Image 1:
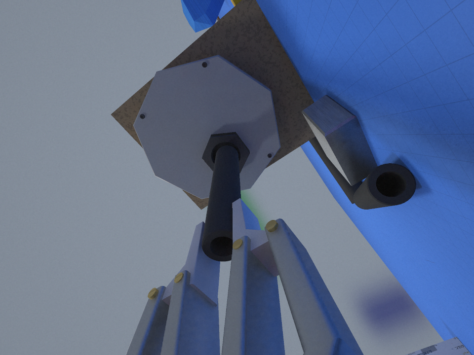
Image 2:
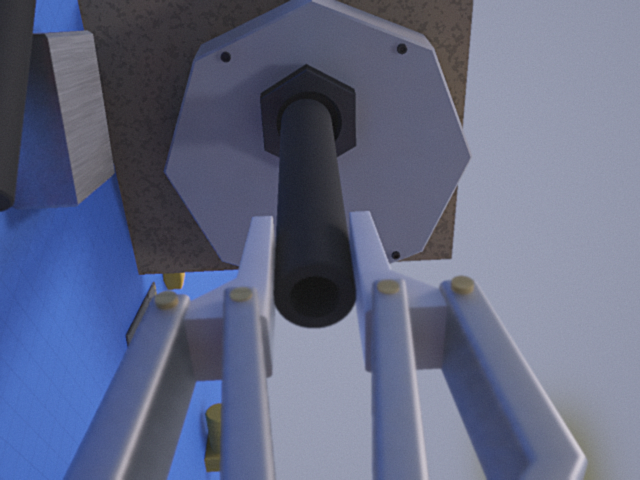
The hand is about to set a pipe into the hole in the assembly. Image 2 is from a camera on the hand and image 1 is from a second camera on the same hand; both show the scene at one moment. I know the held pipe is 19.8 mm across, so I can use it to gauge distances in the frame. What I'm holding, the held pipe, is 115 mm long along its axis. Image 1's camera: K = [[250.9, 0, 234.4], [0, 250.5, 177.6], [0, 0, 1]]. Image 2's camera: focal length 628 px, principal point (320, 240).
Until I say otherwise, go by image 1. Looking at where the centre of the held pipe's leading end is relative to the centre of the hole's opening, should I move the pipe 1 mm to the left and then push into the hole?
Yes. It's already straight, so go ahead.
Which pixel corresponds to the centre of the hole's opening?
(225, 156)
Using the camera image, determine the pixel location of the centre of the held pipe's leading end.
(227, 156)
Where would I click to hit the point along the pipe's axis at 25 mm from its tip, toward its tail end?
(226, 167)
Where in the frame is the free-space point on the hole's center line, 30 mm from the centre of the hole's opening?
(225, 170)
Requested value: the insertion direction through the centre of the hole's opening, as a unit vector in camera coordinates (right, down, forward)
[-0.01, -0.45, 0.89]
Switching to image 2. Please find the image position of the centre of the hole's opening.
(309, 123)
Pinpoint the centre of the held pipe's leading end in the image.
(306, 123)
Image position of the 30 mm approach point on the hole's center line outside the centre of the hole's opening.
(311, 153)
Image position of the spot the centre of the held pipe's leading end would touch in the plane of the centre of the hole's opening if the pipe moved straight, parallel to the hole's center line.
(306, 122)
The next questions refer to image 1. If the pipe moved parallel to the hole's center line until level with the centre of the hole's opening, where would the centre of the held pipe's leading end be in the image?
(227, 155)
